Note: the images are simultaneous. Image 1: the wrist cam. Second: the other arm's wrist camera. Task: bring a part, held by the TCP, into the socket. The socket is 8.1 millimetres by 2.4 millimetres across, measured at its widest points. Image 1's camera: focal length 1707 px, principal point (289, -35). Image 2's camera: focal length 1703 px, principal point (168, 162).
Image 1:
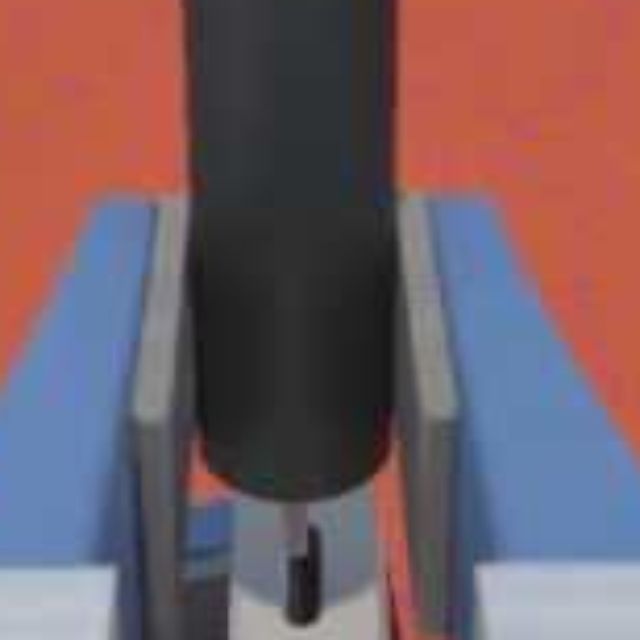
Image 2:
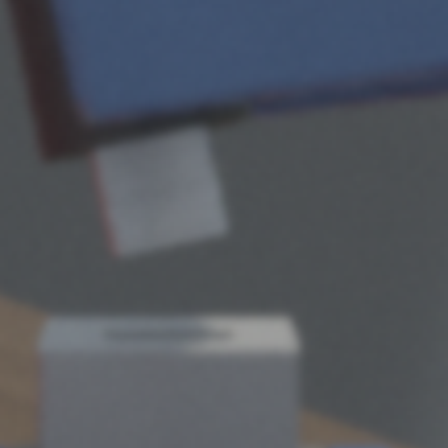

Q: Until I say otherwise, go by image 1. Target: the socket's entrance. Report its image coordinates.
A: (303, 574)

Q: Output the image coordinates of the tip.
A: (295, 520)

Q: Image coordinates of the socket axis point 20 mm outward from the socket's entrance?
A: (256, 368)

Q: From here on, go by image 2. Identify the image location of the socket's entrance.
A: (168, 334)

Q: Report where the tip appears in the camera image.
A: (170, 244)

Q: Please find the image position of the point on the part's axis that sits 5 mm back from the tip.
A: (153, 166)

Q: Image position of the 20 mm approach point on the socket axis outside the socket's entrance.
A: (168, 15)

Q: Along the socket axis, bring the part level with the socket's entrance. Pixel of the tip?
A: (170, 333)

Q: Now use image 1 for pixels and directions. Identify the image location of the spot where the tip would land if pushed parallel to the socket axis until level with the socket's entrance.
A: (308, 575)

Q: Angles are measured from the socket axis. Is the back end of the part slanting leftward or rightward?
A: It slants rightward.

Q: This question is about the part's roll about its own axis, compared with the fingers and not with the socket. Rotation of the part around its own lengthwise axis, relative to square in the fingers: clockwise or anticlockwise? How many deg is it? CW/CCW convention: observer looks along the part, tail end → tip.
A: 0°

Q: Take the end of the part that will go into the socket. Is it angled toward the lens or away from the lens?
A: Toward the lens

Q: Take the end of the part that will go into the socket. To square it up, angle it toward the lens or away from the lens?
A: Away from the lens

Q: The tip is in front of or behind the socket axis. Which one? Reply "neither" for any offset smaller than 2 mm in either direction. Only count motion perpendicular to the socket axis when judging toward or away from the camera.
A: neither

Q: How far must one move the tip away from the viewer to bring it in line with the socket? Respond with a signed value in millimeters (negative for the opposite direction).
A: 0

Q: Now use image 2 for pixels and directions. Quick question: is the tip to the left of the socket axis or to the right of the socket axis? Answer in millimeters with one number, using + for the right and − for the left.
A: 0
